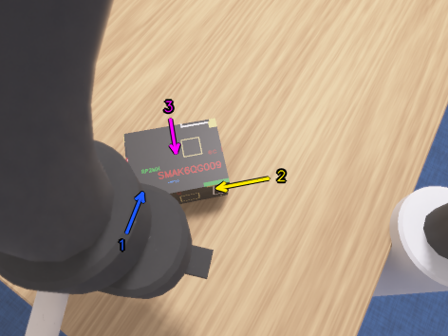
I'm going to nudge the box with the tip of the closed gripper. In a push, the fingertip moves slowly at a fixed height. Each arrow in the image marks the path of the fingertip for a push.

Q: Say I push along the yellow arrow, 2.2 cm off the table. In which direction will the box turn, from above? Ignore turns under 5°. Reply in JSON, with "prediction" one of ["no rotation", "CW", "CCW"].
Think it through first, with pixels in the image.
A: The push goes from (268, 178) to (217, 188).
In the image, it goes mostly left.
The center of mass is at (176, 165).
The push's line passes below the center of mass.
Pushing left, below the center of mass, turns it clockwise.
Answer: {"prediction": "CW"}
